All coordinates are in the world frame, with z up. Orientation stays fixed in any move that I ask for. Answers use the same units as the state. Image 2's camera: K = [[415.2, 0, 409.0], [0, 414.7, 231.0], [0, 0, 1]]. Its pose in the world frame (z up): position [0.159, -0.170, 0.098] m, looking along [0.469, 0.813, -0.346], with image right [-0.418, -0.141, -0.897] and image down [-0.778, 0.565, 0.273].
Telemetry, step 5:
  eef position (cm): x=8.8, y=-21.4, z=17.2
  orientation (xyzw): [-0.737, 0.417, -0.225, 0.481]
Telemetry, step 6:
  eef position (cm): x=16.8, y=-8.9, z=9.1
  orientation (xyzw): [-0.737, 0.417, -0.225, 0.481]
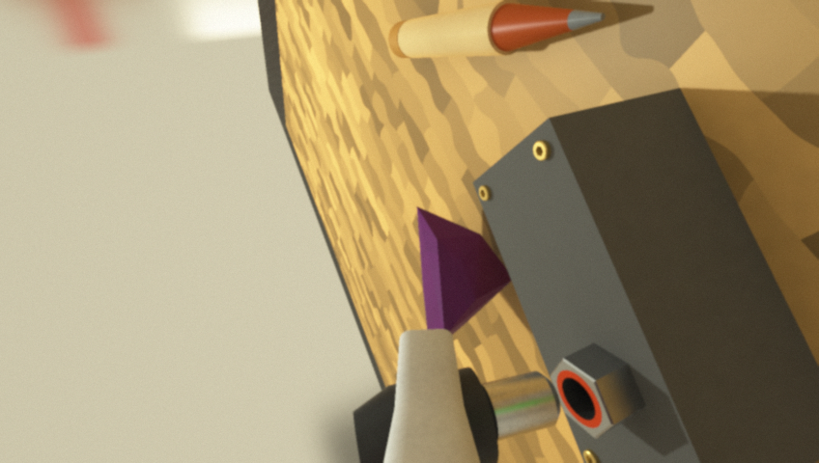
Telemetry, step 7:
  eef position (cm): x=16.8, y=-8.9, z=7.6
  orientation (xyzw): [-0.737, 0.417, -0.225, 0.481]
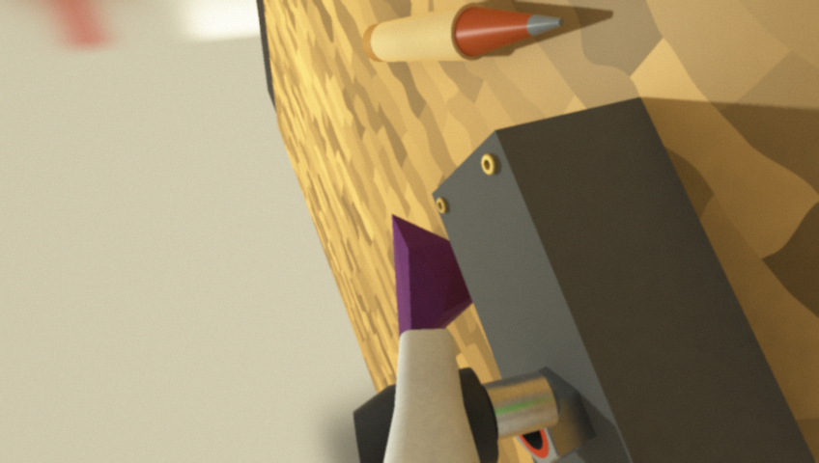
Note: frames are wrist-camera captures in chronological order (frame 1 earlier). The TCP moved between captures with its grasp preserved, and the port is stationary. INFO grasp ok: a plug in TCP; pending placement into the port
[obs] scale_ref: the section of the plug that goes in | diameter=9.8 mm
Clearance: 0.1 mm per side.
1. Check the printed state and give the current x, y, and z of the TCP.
x=16.8, y=-8.9, z=7.6

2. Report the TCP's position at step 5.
x=8.8, y=-21.4, z=17.2

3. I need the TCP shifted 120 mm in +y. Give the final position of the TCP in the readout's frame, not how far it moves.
x=16.8, y=3.1, z=7.6
